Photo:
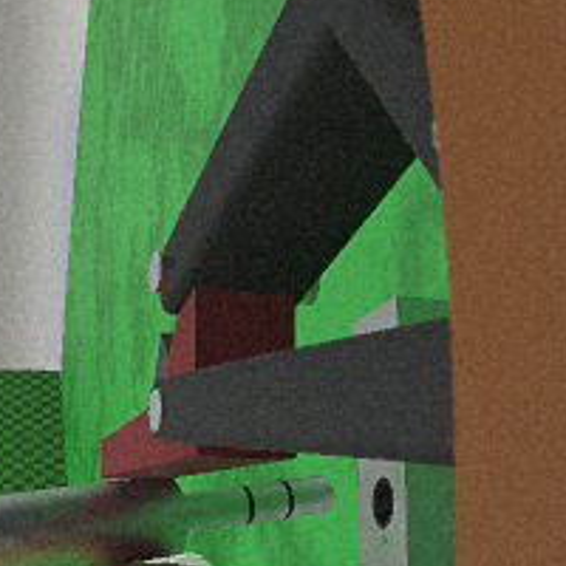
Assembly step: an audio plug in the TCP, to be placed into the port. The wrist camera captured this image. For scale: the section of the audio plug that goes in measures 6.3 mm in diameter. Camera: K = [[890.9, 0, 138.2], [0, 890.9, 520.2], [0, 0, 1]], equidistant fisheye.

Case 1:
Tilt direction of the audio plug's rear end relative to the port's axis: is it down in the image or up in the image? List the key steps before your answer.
Leading end at (327, 492)
50 mm back along its center line: (44, 533)
If it were straight, that would be at (26, 491)
The difference has a component of 40.3 px down in the image
At about 6.64 px/mm, that's 40.3 / 6.64 = 6.1 mm
Its rear end leans asin(6.1 / 50) = 7° that way, so its leading end points up in the image
Answer: down
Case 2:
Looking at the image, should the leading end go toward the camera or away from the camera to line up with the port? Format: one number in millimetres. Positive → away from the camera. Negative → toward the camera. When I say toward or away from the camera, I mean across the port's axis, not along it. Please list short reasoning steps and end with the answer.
Leading end at (327, 492), port at (383, 502)
Gap along the axis ≈ 10.1 mm
Pushed straight in, it lands at (381, 493)
Its miss has a component of 1.7 px away from the camera
Scale that way ≈ 2.38 px/mm
Offset = 1.7 / 2.38 = 0.7 mm
Answer: -0.7
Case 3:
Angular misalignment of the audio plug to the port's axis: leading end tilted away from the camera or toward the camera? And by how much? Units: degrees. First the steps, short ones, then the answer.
If it were straight, the audio plug would be seen about 69° from end-on
It's seen about 54° from end-on
Its rear end leans 69 - 54 = 15° toward the camera, so its leading end points away from the camera
Answer: away, 15 deg
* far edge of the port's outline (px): (374, 502)
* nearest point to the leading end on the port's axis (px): (328, 502)
